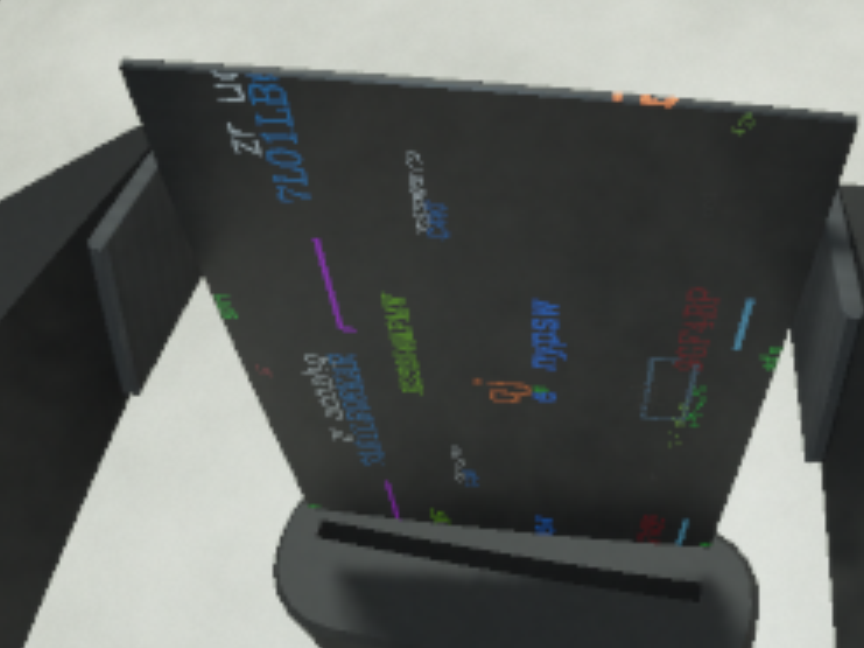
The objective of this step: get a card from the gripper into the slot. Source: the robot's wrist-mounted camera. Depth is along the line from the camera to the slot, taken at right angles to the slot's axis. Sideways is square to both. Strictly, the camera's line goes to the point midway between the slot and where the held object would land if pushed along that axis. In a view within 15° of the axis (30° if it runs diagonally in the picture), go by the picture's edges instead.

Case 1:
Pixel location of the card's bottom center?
(507, 528)
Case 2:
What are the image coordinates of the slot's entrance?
(502, 562)
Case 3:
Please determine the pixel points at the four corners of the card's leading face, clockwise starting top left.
(320, 503), (699, 541), (699, 547), (318, 509)
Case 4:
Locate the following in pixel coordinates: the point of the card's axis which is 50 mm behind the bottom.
(492, 342)
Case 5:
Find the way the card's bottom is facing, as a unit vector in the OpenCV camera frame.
[-0.04, 0.59, 0.81]
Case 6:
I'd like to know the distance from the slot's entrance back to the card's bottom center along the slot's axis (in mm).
10.5 mm
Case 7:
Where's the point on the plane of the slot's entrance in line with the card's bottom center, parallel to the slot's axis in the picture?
(517, 556)
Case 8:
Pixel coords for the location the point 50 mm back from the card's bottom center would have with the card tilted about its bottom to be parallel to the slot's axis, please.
(438, 327)
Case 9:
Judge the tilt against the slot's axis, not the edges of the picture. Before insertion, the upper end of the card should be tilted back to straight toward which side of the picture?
Left
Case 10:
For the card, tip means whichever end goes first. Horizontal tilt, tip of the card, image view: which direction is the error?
Left
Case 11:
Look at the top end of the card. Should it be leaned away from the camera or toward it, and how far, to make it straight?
Away from the camera, 4 degrees
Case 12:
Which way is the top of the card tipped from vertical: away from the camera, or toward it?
toward
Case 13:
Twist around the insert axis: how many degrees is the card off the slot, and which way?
6°, counterclockwise
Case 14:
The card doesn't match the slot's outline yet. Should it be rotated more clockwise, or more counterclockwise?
It should be rotated more clockwise.
